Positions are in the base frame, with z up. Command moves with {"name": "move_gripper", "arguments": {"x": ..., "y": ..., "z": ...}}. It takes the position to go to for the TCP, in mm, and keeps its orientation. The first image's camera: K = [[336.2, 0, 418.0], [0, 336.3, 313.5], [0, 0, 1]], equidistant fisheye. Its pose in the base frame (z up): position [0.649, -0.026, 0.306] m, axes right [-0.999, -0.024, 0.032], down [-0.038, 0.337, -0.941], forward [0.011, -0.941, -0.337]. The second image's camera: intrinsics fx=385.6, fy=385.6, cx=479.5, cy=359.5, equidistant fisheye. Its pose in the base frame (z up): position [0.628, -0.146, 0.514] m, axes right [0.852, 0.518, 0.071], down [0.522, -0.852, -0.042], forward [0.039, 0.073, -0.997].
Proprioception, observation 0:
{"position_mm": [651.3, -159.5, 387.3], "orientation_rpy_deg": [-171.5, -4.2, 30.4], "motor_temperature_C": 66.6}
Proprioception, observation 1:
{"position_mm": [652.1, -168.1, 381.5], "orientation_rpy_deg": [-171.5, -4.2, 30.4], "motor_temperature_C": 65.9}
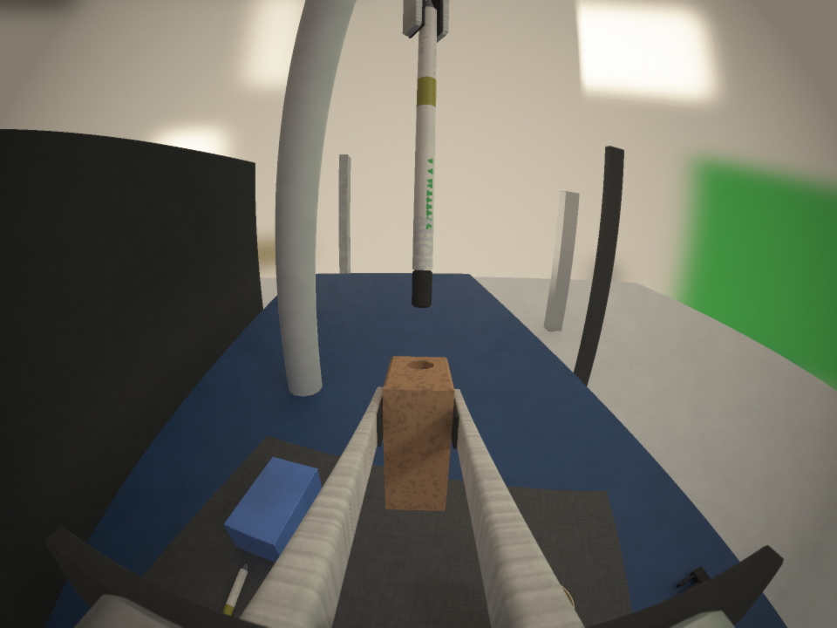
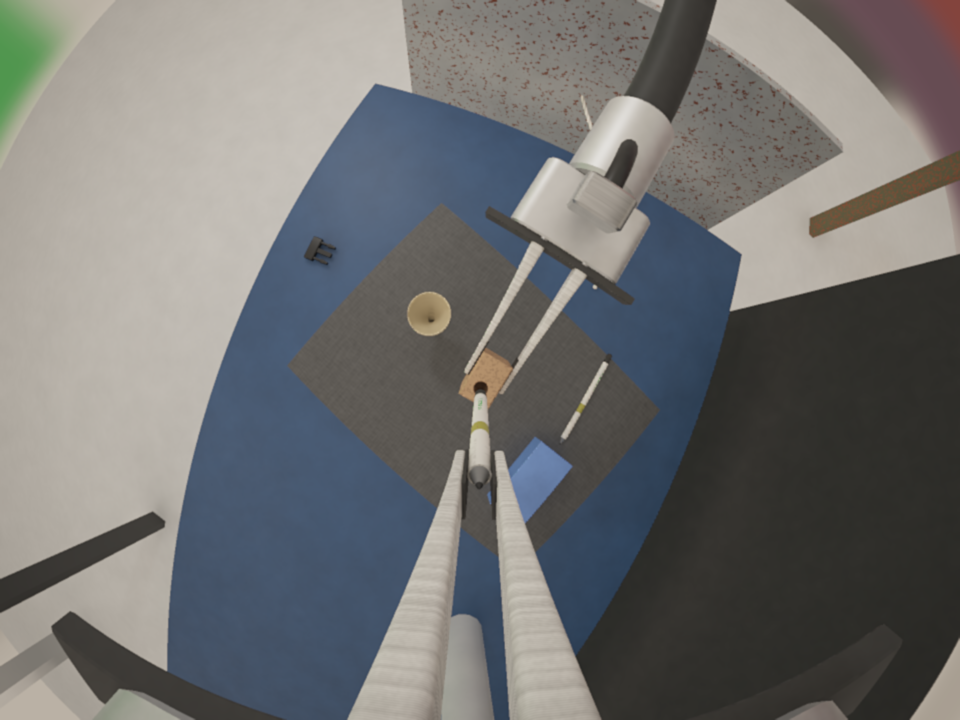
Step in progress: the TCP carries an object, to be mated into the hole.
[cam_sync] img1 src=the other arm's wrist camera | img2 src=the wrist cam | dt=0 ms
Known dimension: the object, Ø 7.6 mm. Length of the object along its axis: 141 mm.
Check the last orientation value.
[-171.5, -4.2, 30.4]

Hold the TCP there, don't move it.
{"name": "move_gripper", "arguments": {"x": 652.1, "y": -168.1, "z": 381.5}}

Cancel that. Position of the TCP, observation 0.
[651.3, -159.5, 387.3]
